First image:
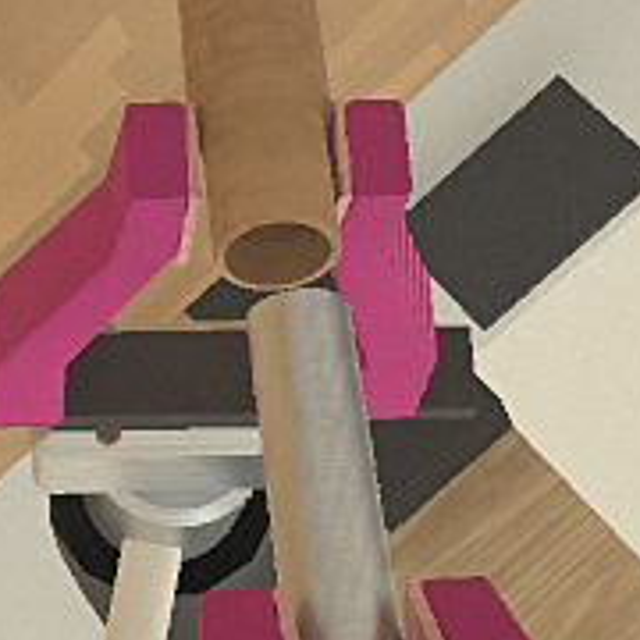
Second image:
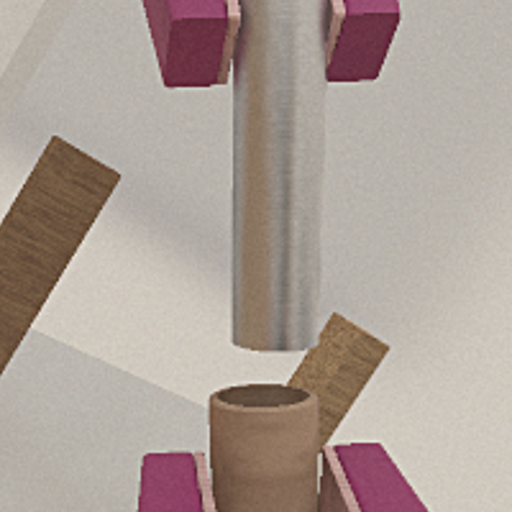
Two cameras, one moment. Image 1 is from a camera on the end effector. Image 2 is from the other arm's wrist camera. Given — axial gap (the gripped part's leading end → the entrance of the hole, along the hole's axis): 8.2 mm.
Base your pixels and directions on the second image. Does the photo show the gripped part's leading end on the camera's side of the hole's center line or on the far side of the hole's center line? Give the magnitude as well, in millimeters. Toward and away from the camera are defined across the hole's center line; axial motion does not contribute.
Camera's side, 0.6 mm

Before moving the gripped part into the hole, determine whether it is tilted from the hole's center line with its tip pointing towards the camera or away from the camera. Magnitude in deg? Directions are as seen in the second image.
Away, 4 degrees

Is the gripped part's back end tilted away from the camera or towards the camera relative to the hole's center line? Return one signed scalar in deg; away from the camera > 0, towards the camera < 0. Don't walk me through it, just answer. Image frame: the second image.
-4
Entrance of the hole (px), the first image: [277, 255]
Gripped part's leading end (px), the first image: [297, 314]
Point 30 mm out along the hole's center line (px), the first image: [304, 472]
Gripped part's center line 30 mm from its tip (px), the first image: [330, 548]
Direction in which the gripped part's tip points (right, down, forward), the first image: [-0.07, -0.89, 0.45]
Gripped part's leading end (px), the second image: [274, 341]
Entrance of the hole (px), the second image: [262, 395]
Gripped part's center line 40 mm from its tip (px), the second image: [279, 55]
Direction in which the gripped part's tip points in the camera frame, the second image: [0.01, 0.98, 0.22]
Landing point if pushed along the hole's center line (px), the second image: [276, 396]
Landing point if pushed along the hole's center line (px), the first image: [290, 259]
